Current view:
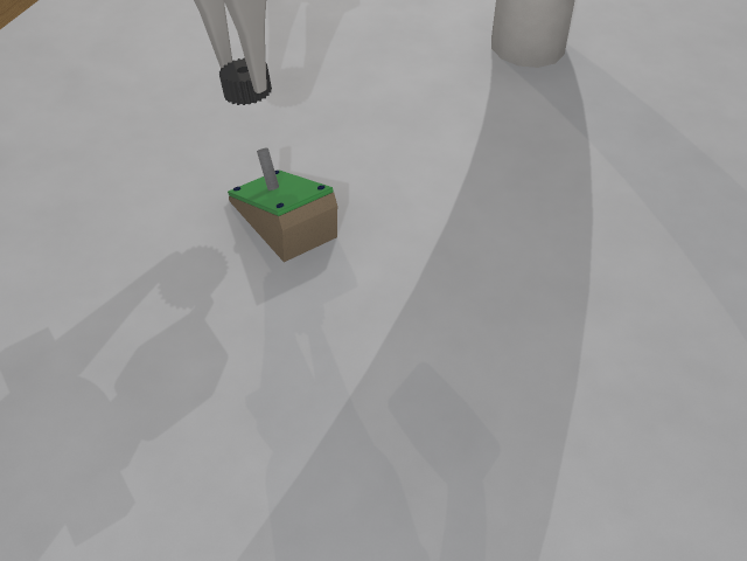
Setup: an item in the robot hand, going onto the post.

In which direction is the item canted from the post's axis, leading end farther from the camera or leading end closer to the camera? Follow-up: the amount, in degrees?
18 degrees farther
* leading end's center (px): [248, 92]
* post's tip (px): [262, 150]
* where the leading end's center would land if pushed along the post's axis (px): [264, 148]
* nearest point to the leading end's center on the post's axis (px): [246, 94]
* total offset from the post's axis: 4.1 mm
